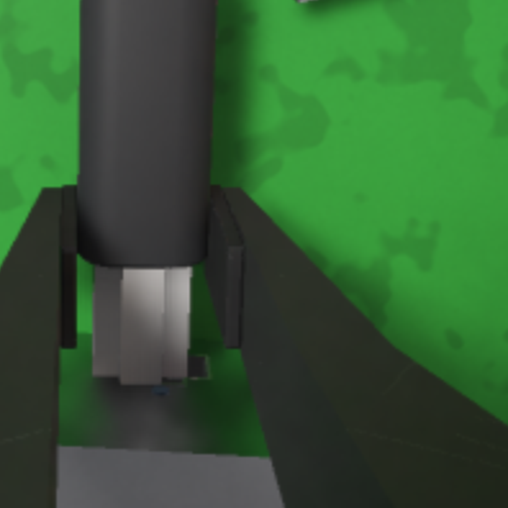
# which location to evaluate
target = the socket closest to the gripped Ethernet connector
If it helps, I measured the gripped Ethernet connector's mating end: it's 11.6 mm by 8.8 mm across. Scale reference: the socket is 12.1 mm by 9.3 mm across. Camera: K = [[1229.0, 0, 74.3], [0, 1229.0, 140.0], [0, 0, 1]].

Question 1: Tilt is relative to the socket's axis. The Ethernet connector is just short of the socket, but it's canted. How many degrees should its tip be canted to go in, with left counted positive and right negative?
+2°
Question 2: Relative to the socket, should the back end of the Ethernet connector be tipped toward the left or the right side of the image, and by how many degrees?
Toward the right side, 2 degrees
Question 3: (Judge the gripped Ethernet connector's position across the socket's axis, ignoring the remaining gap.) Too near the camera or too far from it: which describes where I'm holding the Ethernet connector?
Too near the camera.
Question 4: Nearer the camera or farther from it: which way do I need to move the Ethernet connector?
Farther from it.
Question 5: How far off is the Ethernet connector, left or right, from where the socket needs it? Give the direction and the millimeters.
2.6 mm left
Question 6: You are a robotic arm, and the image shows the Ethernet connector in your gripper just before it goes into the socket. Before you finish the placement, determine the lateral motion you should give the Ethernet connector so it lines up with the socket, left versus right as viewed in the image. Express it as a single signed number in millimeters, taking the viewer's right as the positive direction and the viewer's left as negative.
+2.6 mm
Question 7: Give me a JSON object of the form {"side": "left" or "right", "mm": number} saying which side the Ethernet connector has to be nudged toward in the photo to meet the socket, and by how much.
{"side": "right", "mm": 2.6}
